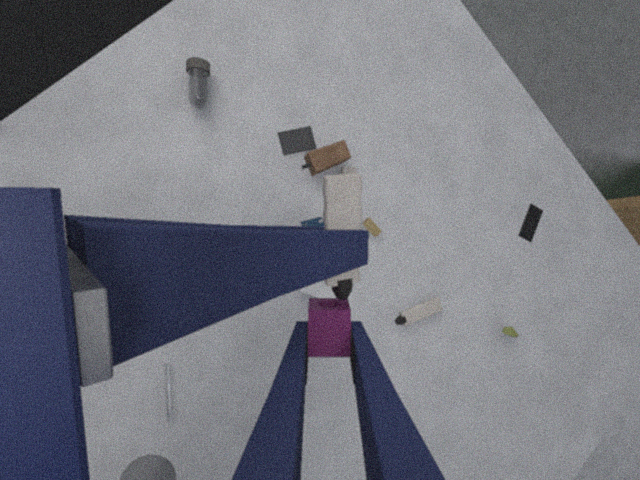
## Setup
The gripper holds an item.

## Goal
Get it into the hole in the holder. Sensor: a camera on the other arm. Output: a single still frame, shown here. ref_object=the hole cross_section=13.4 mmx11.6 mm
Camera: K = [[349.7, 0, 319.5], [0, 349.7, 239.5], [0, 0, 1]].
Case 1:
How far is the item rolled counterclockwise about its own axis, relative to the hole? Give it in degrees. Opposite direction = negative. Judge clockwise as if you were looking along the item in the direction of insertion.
18
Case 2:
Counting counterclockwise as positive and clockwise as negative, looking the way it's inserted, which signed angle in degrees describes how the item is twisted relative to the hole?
18°
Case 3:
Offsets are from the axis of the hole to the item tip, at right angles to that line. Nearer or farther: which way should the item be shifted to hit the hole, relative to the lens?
Nearer
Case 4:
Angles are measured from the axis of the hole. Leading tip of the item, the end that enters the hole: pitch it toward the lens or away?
Toward the lens
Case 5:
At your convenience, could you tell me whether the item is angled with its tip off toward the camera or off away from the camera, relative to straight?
Away
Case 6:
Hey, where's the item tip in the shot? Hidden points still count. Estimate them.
(342, 296)
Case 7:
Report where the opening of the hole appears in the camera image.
(328, 303)
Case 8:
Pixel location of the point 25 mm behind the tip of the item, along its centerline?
(342, 256)
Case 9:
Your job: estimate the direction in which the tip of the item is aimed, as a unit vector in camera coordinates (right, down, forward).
[0.02, 0.93, 0.36]
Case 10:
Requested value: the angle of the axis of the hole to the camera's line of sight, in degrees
72
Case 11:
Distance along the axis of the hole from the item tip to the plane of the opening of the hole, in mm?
1 mm
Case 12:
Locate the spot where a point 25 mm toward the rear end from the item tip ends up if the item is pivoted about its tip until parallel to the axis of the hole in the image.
(342, 253)
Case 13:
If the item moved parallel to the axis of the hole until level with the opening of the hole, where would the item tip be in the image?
(342, 299)
